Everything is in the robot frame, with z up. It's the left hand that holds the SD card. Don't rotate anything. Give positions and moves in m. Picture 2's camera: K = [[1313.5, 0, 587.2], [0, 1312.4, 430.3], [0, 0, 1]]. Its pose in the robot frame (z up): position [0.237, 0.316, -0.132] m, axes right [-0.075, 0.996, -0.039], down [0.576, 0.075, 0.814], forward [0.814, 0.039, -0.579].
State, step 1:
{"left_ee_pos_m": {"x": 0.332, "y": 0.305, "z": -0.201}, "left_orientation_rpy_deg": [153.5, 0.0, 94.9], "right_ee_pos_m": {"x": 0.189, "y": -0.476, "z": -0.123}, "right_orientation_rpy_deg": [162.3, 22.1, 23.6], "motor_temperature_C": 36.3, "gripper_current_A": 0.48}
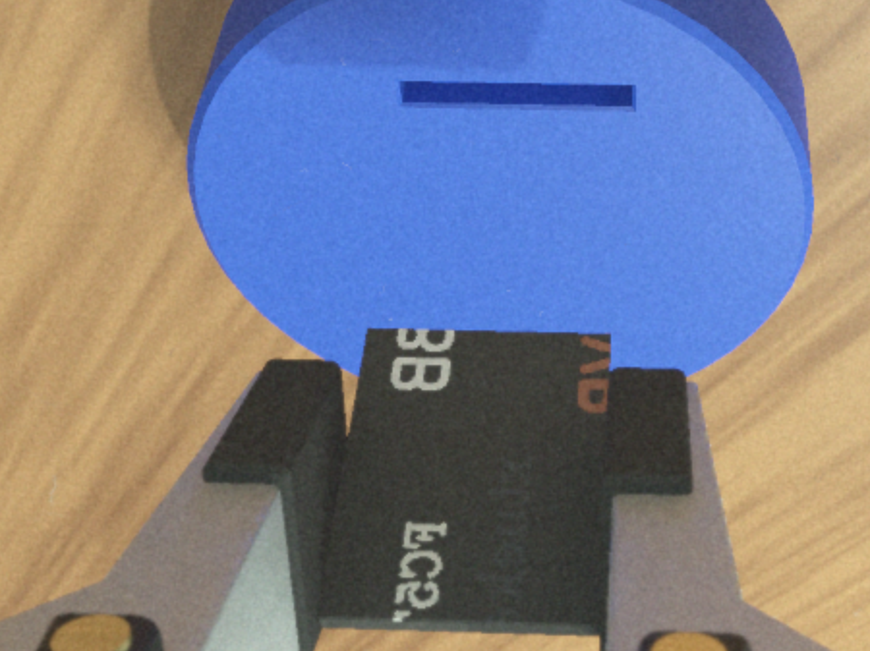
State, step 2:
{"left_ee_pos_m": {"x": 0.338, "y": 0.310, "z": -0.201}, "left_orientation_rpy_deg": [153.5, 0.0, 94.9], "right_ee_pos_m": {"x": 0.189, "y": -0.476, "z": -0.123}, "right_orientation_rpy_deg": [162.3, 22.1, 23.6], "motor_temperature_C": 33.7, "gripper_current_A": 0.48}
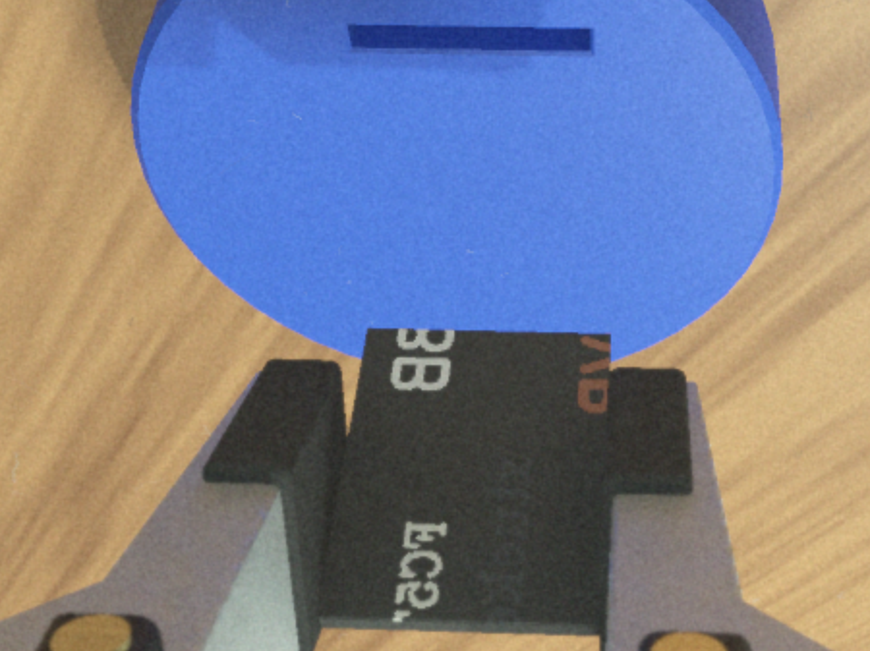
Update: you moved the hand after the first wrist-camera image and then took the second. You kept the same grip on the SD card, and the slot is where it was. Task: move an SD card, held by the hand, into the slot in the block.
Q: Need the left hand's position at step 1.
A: {"x": 0.332, "y": 0.305, "z": -0.201}
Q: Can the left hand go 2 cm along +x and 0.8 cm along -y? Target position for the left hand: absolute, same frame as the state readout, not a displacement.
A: {"x": 0.358, "y": 0.302, "z": -0.201}
